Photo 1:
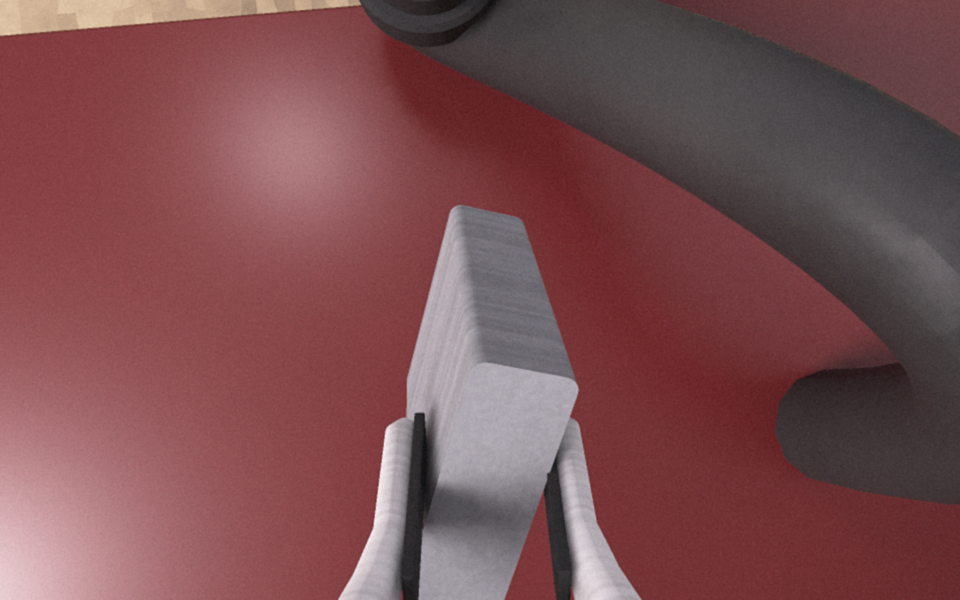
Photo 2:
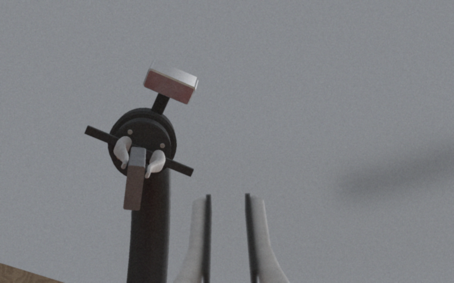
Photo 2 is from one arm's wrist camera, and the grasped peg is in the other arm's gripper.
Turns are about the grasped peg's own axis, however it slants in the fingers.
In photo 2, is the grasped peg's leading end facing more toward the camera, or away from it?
toward

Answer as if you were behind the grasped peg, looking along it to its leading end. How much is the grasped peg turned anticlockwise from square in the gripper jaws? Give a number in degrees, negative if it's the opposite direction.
-16

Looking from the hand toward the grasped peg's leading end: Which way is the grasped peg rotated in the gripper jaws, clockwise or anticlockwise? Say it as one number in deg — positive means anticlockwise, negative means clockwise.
-16

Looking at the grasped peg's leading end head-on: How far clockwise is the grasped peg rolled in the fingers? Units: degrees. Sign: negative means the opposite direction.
-16

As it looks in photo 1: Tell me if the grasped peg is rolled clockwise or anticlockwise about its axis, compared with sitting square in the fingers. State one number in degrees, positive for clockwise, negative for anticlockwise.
+16
